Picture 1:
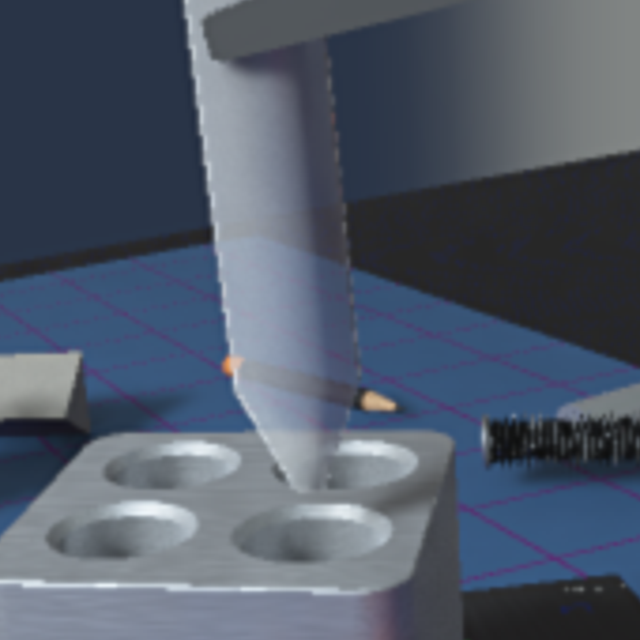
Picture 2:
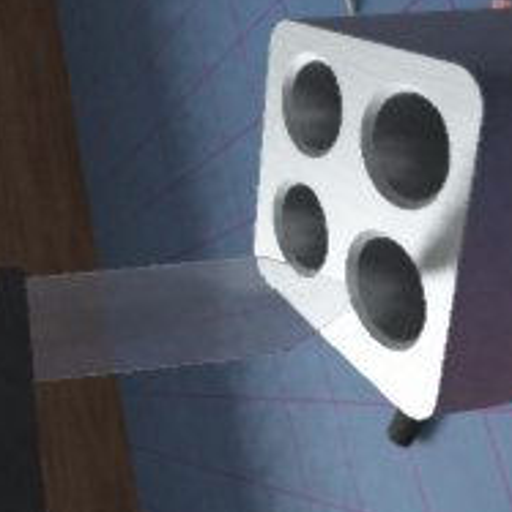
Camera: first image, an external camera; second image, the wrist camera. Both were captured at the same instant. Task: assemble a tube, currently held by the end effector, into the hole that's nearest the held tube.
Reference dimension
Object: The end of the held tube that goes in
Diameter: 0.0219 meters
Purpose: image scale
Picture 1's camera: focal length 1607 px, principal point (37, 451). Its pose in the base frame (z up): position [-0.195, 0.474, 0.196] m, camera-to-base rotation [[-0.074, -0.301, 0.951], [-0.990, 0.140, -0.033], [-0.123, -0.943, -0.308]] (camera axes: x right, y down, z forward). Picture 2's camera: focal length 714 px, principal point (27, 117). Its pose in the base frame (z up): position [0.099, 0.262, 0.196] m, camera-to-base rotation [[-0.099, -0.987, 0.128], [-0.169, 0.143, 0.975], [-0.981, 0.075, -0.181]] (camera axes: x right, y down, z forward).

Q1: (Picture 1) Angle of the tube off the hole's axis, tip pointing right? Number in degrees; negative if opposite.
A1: 2
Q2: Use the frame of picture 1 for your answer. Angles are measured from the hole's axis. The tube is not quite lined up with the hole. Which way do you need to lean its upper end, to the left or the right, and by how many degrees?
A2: To the right, 2°
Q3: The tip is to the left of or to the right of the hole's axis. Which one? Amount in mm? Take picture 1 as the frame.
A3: 0 mm
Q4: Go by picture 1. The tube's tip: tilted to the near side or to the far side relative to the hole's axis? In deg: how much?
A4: Near side, 1 degree
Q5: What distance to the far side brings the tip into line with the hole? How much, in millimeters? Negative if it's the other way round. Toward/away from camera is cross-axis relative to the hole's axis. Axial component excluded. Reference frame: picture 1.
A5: 0
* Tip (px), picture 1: (309, 487)
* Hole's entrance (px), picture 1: (311, 532)
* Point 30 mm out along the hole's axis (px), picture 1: (298, 372)
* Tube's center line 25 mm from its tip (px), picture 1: (294, 352)
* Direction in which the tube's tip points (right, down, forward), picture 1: [0.16, 0.94, 0.29]
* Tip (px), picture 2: (350, 295)
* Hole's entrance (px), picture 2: (382, 289)
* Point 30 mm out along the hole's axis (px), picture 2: (265, 305)
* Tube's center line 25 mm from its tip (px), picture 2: (249, 306)
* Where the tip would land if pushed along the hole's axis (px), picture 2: (383, 291)
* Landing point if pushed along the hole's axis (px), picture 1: (313, 532)
